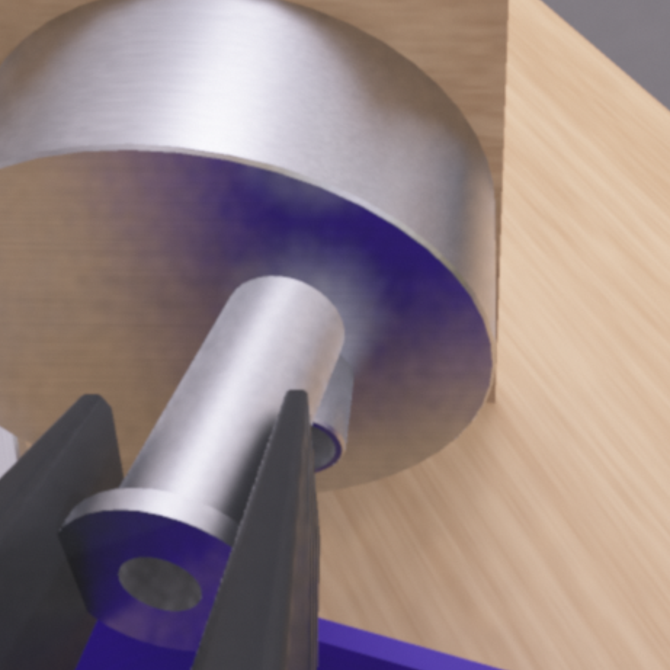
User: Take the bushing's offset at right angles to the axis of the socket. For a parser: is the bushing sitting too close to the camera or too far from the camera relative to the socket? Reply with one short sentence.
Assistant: It is too close to the camera.
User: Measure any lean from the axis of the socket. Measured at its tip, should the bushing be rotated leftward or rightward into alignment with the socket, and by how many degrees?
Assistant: Leftward, 10°
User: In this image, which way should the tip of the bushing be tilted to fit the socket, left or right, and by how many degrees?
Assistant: Left, 10 degrees
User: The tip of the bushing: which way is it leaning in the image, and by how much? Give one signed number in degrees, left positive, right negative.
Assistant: -10°
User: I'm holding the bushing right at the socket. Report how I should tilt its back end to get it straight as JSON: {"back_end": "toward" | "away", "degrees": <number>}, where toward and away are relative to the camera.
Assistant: {"back_end": "away", "degrees": 12}
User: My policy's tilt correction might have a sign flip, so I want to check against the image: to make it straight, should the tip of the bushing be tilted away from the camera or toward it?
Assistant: The tip should be tilted toward the camera.
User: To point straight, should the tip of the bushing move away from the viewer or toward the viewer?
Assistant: toward
